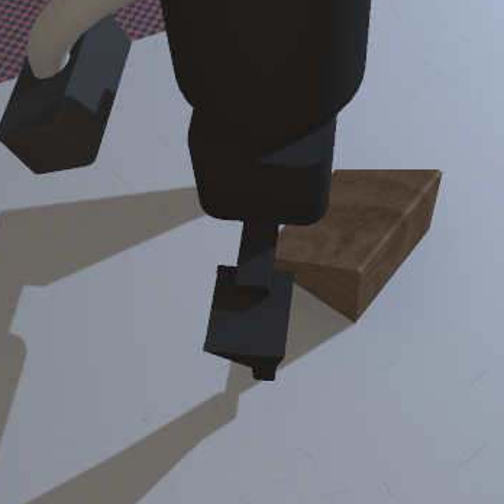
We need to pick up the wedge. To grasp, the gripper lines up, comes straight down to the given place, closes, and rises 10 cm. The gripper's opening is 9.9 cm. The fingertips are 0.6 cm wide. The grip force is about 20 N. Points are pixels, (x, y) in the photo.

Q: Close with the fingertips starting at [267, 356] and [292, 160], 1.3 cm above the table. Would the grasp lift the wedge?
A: No.
